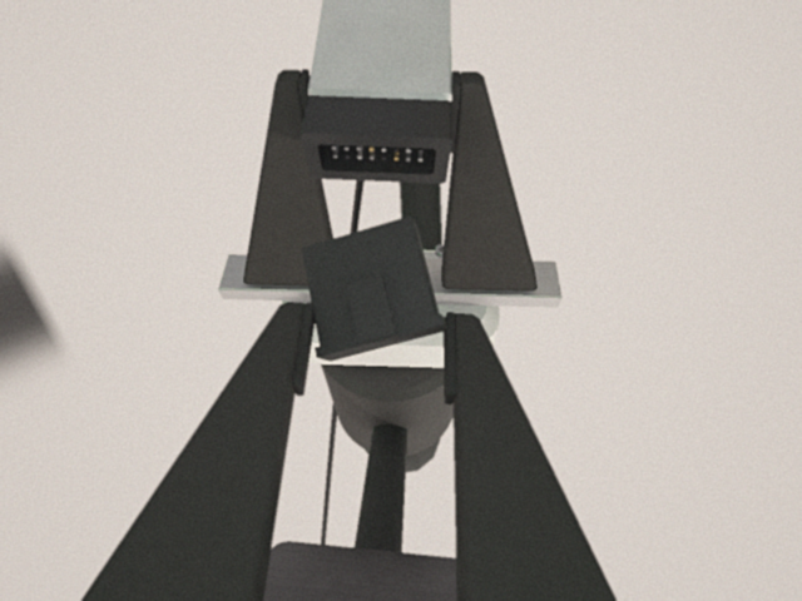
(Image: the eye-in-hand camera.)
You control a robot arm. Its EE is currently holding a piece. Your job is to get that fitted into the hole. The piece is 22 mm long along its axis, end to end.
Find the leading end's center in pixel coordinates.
(360, 237)
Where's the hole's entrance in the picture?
(377, 160)
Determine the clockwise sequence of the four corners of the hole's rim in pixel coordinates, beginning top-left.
(316, 144), (436, 148), (433, 174), (322, 170)
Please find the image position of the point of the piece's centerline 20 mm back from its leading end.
(381, 332)
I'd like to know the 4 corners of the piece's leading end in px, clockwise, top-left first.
(299, 247), (411, 214), (417, 228), (313, 258)
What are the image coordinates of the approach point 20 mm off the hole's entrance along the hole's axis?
(371, 245)
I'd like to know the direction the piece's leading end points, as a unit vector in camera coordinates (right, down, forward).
[-0.22, -0.94, 0.25]
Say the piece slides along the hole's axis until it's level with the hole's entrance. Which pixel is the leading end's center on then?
(365, 179)
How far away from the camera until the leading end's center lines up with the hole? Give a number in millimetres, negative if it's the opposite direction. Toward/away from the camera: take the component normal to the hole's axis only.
-6.4
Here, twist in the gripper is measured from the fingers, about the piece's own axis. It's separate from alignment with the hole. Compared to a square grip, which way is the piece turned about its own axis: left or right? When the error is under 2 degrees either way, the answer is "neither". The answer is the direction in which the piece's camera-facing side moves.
Left
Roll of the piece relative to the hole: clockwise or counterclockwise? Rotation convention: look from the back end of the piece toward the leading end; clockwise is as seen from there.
Counterclockwise
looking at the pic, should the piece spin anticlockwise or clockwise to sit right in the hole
clockwise
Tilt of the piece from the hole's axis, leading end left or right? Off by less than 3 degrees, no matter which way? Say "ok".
Left
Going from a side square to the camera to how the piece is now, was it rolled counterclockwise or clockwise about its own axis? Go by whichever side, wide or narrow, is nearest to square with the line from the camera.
Counterclockwise
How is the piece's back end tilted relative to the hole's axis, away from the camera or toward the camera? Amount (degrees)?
Away, 8 degrees
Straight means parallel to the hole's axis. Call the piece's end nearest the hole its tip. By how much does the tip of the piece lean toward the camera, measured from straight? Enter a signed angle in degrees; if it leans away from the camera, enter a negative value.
8°
